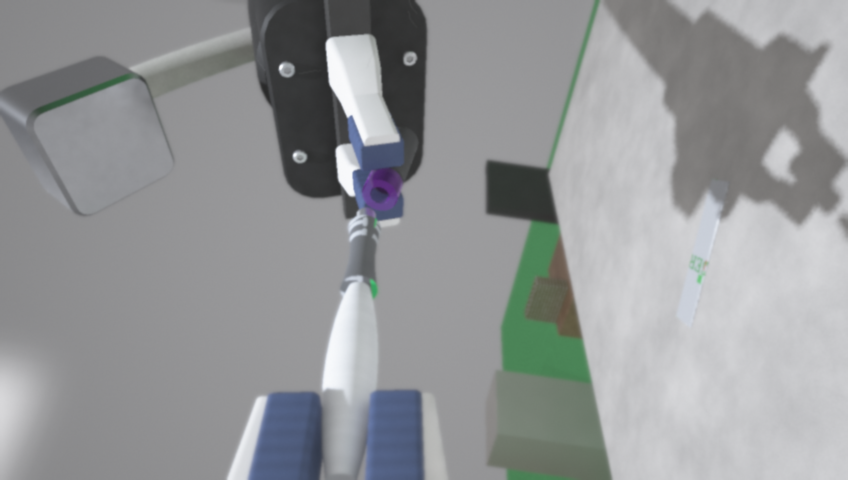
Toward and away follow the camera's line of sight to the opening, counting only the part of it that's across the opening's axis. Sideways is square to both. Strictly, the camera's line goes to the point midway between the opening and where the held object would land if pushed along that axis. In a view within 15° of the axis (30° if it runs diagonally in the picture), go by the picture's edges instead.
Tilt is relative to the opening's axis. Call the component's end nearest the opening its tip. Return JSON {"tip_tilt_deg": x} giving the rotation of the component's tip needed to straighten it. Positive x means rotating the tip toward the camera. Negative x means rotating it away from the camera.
{"tip_tilt_deg": 5}

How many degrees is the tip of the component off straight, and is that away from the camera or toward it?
5°, away from the camera

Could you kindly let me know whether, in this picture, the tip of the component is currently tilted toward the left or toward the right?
The tip is tilted toward the left.

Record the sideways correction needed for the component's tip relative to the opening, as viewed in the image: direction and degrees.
Right, 10°

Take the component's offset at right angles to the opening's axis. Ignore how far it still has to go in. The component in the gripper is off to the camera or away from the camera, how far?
Away from the camera, 1.0 mm.

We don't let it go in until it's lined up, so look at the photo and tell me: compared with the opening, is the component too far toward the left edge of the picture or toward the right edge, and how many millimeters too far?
Toward the left edge, 1.2 mm

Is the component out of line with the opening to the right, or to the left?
left
